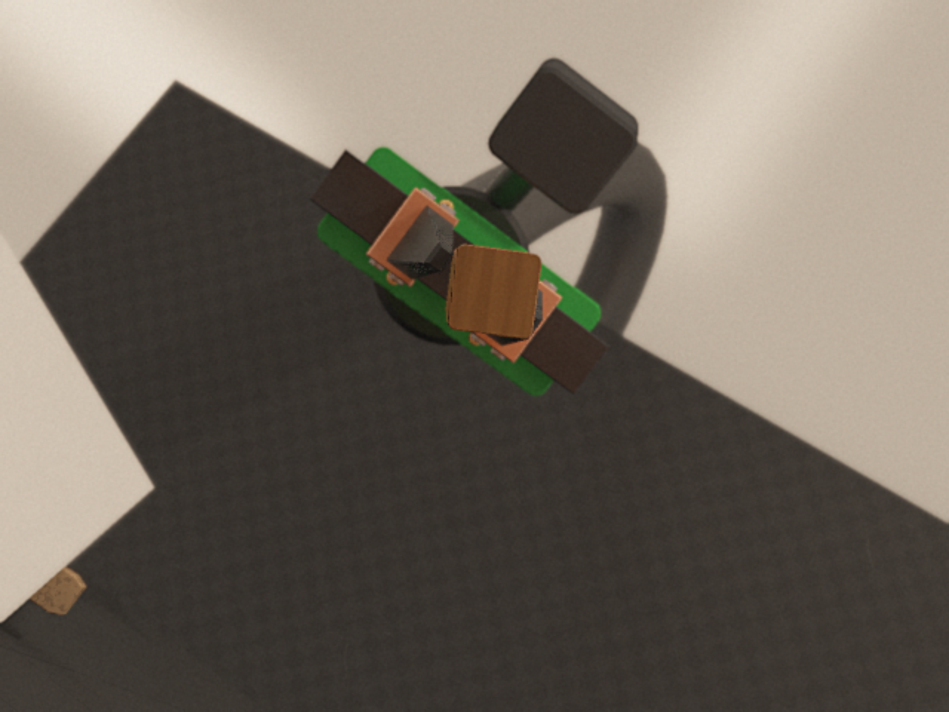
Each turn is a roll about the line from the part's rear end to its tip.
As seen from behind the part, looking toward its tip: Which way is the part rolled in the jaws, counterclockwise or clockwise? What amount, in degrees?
29° clockwise
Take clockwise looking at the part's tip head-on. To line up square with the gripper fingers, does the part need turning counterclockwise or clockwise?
clockwise
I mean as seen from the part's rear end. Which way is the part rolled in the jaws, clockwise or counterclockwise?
clockwise
